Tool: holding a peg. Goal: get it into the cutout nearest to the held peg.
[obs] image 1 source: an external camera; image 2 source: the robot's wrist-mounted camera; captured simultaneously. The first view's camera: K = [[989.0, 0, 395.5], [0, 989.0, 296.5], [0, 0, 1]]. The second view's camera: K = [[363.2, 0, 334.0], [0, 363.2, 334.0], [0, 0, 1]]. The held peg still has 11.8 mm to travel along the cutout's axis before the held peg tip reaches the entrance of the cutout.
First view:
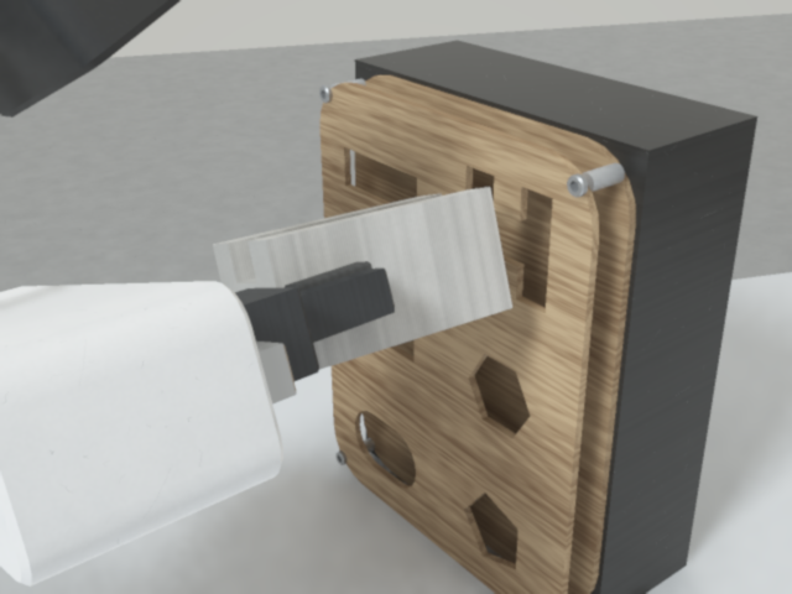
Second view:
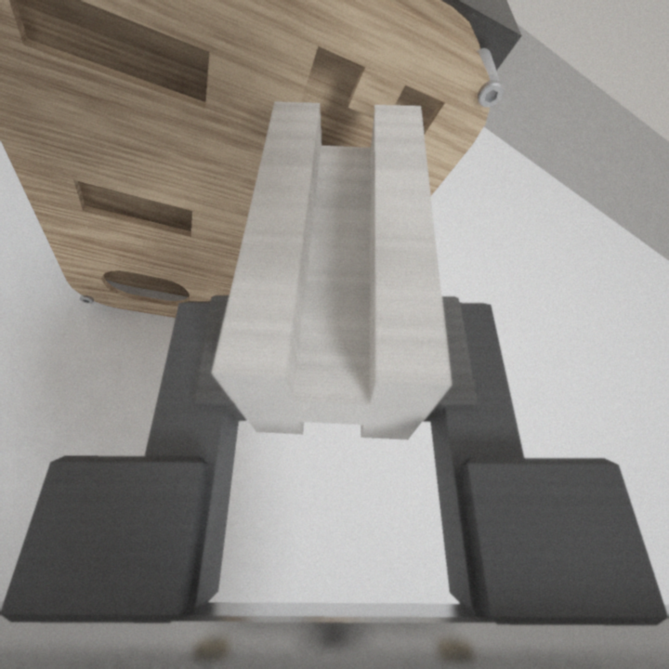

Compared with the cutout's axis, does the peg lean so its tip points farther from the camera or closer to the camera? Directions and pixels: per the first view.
Closer
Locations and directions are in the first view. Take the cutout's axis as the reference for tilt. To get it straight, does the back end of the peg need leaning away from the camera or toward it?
Toward the camera
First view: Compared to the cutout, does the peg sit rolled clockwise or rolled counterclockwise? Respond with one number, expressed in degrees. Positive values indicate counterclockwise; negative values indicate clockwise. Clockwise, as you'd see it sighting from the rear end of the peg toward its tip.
21.4
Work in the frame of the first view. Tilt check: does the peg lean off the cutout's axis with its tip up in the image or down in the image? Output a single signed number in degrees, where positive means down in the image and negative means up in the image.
3.0
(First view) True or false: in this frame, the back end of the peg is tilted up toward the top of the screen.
True
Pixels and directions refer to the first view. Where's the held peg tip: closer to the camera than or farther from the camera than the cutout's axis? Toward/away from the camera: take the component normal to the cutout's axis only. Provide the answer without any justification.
Farther
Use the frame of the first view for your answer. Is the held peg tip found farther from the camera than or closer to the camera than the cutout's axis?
Farther
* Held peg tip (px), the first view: (465, 249)
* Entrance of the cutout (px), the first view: (505, 238)
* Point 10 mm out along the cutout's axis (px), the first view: (477, 247)
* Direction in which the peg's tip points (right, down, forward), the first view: [0.83, -0.24, 0.51]
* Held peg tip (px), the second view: (345, 168)
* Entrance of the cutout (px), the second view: (356, 137)
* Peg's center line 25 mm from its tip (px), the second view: (341, 244)
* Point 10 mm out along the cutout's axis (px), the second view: (357, 164)
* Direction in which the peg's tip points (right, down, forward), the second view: [0.05, -0.87, 0.48]
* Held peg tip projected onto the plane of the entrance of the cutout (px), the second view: (344, 137)
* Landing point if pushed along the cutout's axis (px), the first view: (497, 238)
